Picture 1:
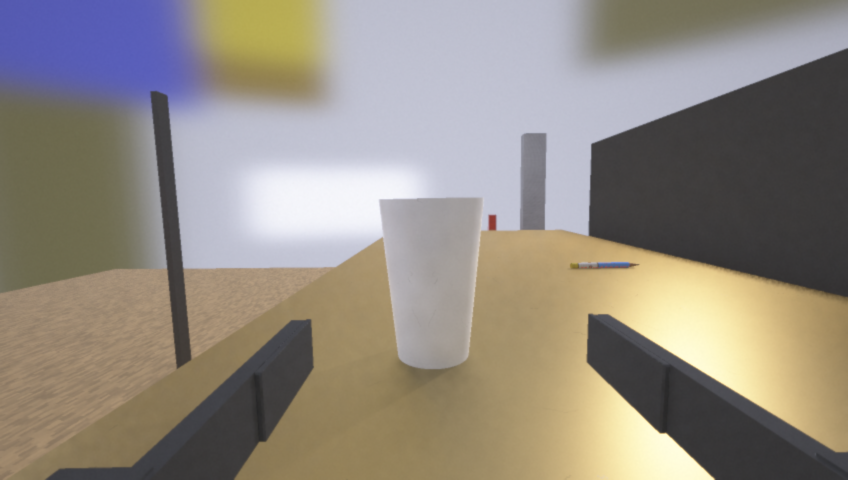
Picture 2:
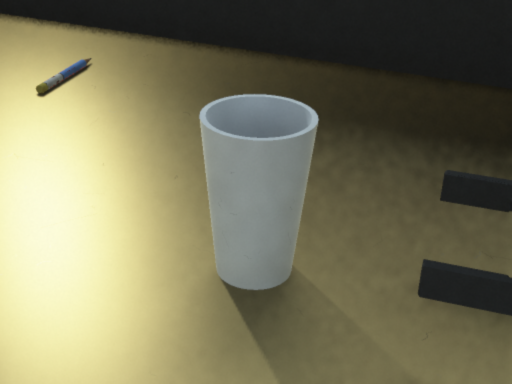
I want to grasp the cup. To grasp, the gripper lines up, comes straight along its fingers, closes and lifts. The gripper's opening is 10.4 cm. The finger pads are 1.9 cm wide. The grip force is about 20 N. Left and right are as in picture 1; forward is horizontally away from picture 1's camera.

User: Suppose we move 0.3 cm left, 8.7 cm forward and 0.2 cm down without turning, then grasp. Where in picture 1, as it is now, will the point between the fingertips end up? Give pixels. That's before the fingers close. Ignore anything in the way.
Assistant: (435, 289)

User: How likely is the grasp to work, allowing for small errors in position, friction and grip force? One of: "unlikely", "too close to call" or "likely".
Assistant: unlikely

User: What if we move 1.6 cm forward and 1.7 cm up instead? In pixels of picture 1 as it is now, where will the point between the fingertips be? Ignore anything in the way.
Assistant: (447, 286)

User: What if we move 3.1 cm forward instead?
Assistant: (445, 315)

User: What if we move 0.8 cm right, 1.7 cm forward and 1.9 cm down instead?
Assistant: (465, 367)

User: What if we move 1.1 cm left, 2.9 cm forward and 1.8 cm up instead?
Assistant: (421, 277)
